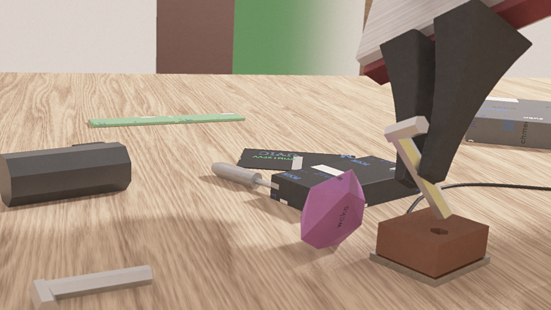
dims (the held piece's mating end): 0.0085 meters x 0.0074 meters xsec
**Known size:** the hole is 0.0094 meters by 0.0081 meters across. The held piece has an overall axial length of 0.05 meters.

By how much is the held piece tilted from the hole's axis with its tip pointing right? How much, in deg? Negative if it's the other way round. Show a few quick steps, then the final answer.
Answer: Tip at (446, 215)
30 mm back along its center line: (413, 161)
If it were straight, that would be at (454, 152)
The difference has a component of 38.7 px left
At about 2.28 px/mm, that's 38.7 / 2.28 = 17.0 mm
Its upper end leans asin(17.0 / 30) = 35° that way, so its tip points right
=> +35
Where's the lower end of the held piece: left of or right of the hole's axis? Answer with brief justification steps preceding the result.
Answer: Tip at (446, 215), hole at (439, 231)
Gap along the axis ≈ 8.7 mm
Pushed straight in, it lands at (444, 233)
Its miss has a component of 5.2 px right
Scale that way ≈ 2.22 px/mm
Offset = 5.2 / 2.22 = 2.3 mm
=> right
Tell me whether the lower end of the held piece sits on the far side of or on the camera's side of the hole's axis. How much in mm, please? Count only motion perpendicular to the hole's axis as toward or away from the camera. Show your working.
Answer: Tip at (446, 215), hole at (439, 231)
Gap along the axis ≈ 8.7 mm
Pushed straight in, it lands at (444, 233)
Its miss has a component of 1.5 px towards the camera
Scale that way ≈ 0.73 px/mm
Offset = 1.5 / 0.73 = 2.1 mm
=> camera's side, 2.1 mm
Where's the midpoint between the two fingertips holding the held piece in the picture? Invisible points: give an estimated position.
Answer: (418, 181)
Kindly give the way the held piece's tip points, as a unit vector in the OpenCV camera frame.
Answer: [0.53, 0.84, 0.15]
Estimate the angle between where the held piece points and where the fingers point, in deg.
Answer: 59 degrees
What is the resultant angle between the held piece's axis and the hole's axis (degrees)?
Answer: 35 degrees
